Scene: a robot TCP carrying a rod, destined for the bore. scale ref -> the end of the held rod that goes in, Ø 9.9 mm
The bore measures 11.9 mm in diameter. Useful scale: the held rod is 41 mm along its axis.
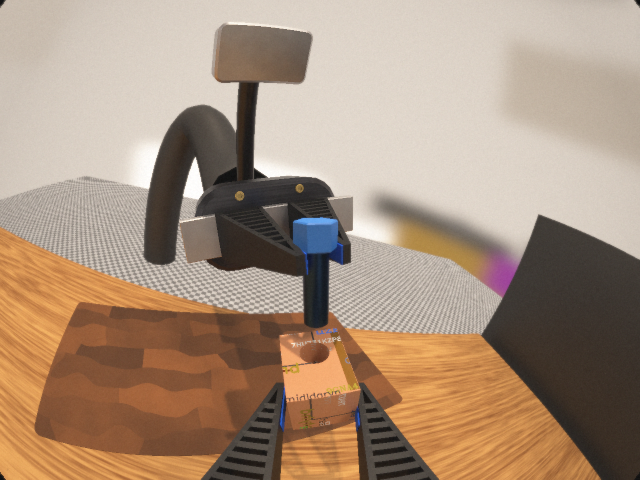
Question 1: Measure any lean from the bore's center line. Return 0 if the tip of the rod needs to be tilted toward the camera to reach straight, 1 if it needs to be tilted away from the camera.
1
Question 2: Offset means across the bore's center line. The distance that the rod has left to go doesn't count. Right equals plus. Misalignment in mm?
1.1 mm
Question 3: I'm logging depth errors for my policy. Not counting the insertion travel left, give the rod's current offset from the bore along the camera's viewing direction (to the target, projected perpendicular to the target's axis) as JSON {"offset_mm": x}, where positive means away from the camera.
{"offset_mm": 8.1}
